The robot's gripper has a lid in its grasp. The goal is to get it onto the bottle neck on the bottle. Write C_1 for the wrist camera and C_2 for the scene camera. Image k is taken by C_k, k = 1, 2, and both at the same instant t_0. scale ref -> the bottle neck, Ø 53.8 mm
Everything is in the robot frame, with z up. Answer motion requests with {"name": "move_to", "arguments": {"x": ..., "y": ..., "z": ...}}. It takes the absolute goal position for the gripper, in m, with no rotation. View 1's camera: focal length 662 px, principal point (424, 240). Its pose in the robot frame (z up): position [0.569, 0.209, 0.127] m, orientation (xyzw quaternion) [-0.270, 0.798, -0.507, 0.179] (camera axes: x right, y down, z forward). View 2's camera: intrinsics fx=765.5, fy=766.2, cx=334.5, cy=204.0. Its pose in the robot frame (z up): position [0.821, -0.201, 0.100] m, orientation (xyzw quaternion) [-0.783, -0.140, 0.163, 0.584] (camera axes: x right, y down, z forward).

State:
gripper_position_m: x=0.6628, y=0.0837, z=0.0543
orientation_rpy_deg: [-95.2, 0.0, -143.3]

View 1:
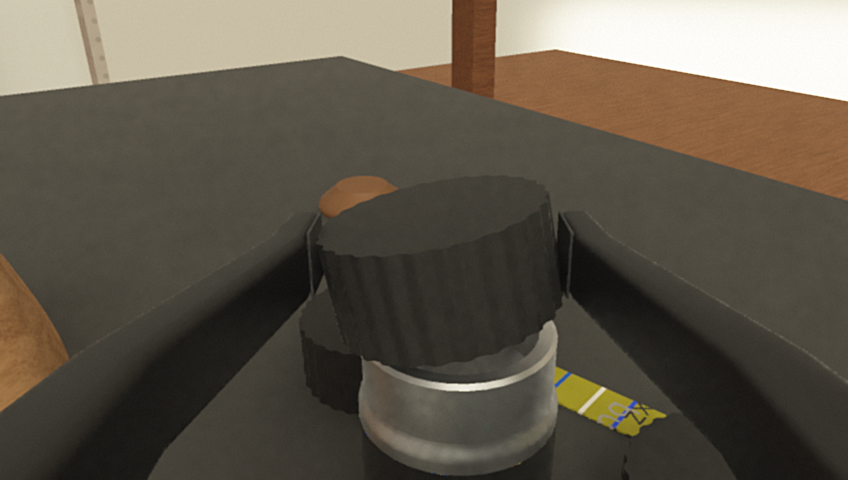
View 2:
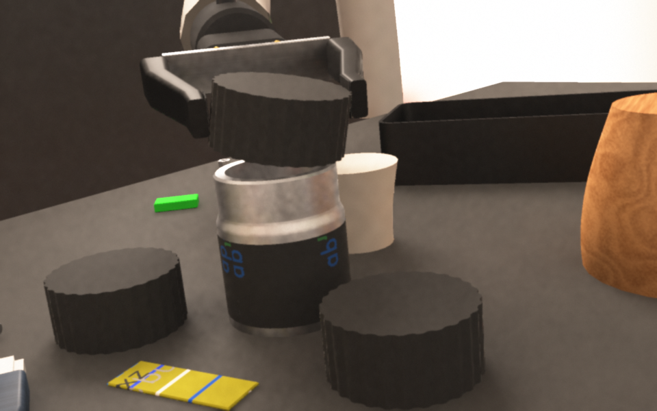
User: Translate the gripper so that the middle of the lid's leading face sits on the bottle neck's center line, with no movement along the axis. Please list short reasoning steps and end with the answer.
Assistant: Now at x=0.6628, y=0.0837, z=0.0543
Move by x=-0.0001, y=-0.0036, z=0.0000
x: 0.6628 - 0.0001 = 0.6627
y: 0.0837 - 0.0036 = 0.0801
z: 0.0543 + 0.0000 = 0.0543
=> {"name": "move_to", "arguments": {"x": 0.6627, "y": 0.0801, "z": 0.0543}}
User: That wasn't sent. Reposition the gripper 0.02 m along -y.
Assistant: {"name": "move_to", "arguments": {"x": 0.6628, "y": 0.0637, "z": 0.0543}}
